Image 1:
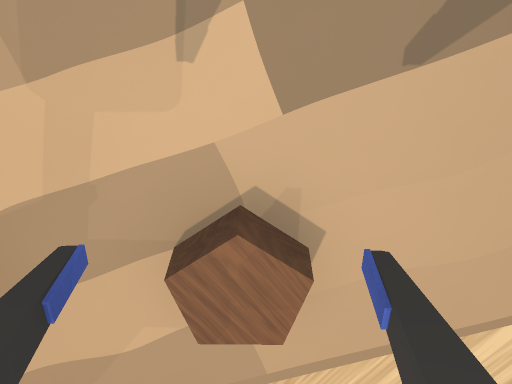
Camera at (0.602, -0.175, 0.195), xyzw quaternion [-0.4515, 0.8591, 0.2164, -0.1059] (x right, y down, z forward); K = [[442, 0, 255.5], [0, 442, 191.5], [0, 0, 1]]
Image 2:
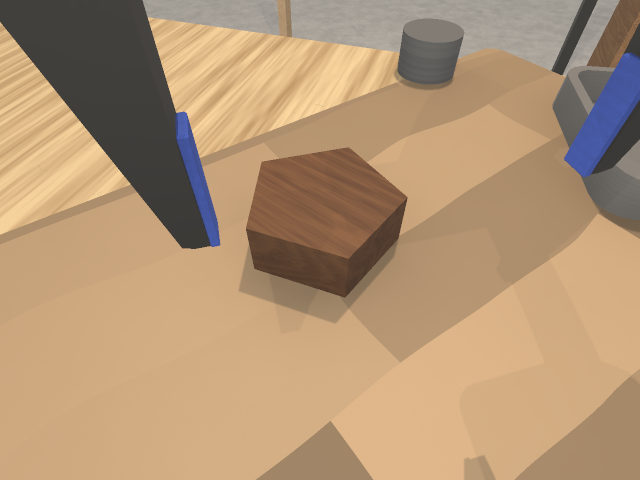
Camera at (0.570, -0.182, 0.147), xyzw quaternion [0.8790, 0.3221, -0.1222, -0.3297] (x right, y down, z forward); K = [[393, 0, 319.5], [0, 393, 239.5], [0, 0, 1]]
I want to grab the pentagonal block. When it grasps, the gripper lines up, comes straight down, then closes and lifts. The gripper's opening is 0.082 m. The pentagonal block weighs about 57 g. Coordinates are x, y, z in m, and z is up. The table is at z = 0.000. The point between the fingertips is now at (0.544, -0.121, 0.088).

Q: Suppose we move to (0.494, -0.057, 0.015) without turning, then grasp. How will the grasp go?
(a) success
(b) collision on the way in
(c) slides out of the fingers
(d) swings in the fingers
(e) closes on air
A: b

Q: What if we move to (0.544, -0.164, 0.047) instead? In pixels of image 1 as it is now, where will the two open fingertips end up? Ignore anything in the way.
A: (213, 130) and (446, 133)

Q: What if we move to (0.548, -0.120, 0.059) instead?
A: (104, 198) and (336, 202)

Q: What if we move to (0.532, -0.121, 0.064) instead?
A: (133, 235) and (364, 239)

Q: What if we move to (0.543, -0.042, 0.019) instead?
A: (19, 245) and (188, 248)

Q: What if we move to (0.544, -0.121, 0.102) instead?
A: (69, 283) and (372, 288)

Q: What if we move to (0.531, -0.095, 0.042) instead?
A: (101, 238) and (298, 241)
